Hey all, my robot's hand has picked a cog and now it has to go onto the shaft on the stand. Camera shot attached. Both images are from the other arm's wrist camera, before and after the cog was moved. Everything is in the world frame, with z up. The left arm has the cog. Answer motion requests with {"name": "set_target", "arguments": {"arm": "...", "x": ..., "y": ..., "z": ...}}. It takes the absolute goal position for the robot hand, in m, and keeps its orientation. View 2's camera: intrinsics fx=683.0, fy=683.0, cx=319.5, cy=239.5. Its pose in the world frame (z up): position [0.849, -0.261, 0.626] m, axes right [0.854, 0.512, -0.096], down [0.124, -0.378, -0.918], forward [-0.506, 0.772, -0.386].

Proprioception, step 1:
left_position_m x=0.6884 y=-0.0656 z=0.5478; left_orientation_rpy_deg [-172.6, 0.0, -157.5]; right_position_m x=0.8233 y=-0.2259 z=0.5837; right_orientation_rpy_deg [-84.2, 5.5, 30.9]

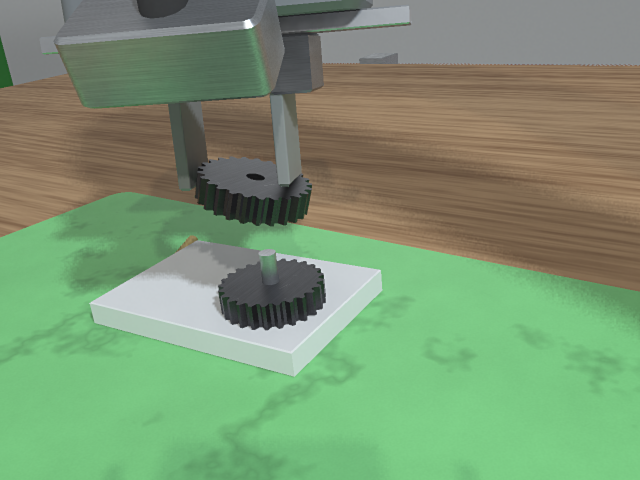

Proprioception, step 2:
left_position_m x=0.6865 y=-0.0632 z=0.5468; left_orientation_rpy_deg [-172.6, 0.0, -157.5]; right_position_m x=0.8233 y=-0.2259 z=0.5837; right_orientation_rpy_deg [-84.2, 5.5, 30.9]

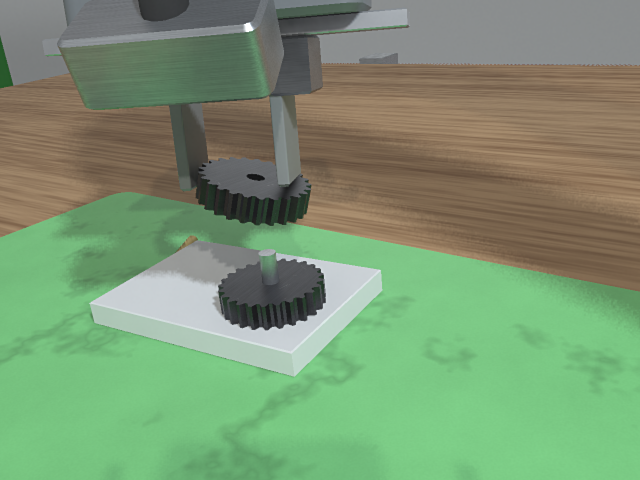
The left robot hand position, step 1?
x=0.6884 y=-0.0656 z=0.5478
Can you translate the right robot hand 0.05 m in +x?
{"name": "set_target", "arguments": {"arm": "right", "x": 0.8733, "y": -0.2259, "z": 0.5837}}
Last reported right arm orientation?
[-84.2, 5.5, 30.9]
